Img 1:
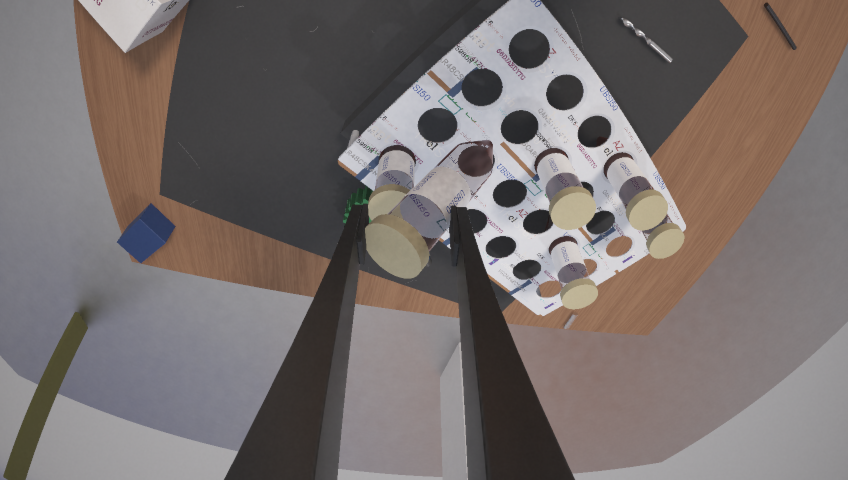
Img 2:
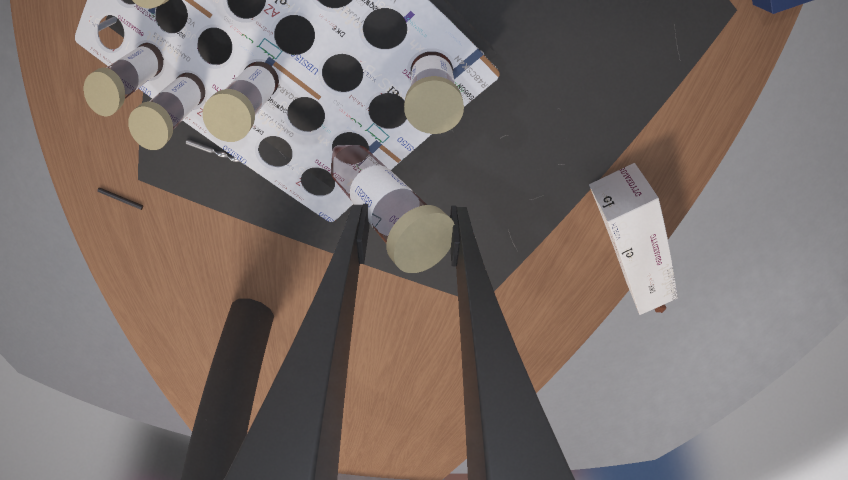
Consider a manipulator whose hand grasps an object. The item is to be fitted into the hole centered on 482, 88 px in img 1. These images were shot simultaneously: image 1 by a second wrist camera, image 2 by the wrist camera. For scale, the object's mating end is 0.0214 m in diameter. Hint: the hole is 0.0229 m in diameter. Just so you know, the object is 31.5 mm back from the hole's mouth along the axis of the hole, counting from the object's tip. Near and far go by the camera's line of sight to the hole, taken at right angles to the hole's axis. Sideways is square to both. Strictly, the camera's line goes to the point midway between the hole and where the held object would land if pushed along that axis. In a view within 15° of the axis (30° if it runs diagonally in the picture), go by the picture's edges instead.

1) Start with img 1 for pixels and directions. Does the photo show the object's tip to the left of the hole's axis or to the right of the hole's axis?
Left
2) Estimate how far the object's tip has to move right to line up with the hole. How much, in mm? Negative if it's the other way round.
6.0
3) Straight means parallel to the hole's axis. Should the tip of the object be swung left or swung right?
It should be swung left.
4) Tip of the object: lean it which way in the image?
Left
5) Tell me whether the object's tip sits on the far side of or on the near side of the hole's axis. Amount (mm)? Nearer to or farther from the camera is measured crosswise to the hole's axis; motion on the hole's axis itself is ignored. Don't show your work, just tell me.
Far side, 17.1 mm
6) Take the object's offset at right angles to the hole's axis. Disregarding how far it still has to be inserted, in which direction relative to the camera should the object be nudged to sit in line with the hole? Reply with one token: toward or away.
toward
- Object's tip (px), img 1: (488, 144)
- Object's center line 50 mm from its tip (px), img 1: (439, 198)
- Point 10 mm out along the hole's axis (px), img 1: (484, 95)
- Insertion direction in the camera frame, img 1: [0.00, -0.67, 0.74]
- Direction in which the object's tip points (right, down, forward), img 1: [0.52, -0.61, 0.60]
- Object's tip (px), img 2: (337, 150)
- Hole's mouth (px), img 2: (350, 149)
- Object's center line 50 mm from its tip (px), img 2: (380, 196)
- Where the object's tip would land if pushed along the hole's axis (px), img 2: (346, 122)
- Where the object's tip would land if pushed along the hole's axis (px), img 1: (480, 117)
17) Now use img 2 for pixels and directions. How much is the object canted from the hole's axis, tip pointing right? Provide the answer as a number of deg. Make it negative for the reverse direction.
-28
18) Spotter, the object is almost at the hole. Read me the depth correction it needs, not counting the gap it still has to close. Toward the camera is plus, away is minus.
-16.8 mm
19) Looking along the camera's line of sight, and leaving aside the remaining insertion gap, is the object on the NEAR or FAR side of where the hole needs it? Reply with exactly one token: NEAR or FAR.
NEAR
